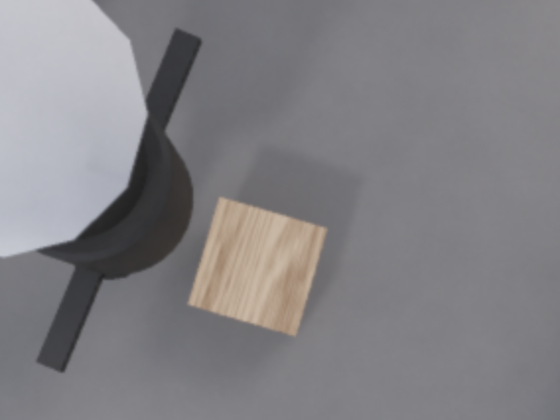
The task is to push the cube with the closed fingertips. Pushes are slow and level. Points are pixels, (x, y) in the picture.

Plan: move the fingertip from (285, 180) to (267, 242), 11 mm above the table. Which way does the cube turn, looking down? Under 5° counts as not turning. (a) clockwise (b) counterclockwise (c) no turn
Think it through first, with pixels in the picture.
In the picture, it goes mostly down.
The center of mass is at (260, 270).
The push's line passes through the center of mass.
Pushing down, through the center of mass, slides it with almost no turn.
Answer: c
